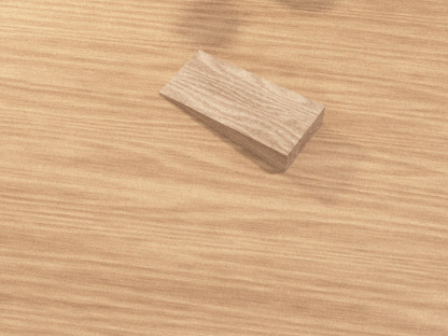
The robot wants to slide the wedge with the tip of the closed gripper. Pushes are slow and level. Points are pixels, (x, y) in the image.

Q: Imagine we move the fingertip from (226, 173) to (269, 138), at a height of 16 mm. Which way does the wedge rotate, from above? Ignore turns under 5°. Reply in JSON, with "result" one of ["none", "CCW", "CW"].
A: {"result": "CCW"}
